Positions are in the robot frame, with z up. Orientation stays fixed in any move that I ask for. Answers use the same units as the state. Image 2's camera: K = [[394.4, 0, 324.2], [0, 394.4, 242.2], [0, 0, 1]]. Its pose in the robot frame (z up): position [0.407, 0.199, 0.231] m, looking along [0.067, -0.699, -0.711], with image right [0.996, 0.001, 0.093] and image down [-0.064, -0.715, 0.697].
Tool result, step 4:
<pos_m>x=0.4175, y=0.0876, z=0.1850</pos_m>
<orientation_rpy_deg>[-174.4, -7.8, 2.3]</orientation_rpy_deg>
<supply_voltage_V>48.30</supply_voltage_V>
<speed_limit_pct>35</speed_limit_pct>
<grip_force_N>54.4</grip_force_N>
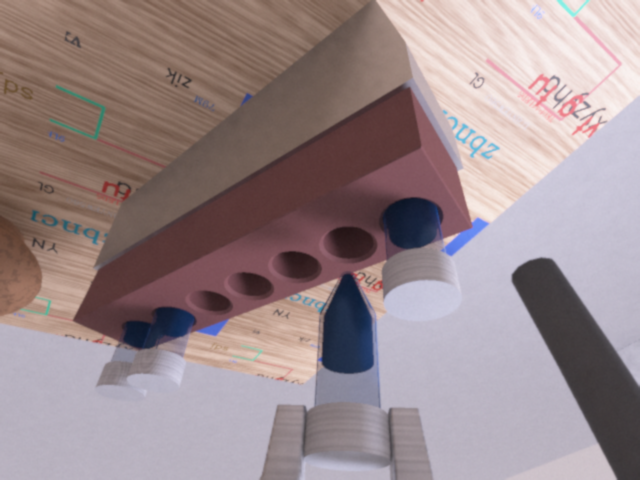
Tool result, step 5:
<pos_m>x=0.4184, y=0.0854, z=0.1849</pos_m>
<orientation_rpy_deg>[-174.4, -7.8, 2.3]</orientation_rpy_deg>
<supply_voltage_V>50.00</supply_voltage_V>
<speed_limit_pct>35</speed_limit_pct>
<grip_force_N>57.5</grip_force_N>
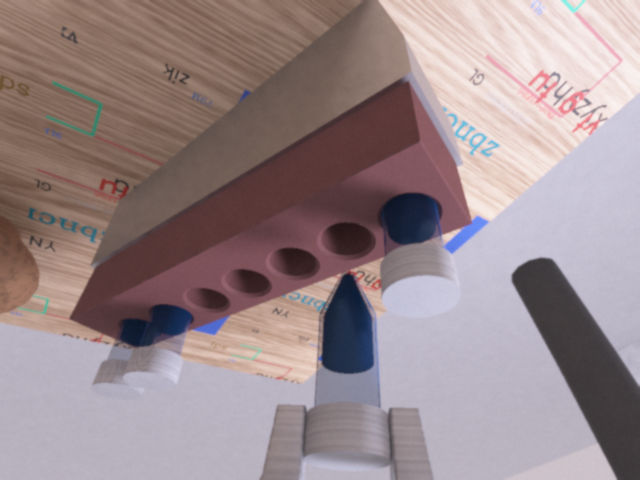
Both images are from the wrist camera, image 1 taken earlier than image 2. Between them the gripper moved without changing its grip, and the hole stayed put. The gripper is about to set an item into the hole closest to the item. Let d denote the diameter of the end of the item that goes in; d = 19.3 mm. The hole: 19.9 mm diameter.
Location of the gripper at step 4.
x=0.4175, y=0.0876, z=0.1850
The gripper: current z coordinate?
0.1849 m
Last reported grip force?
57.5 N
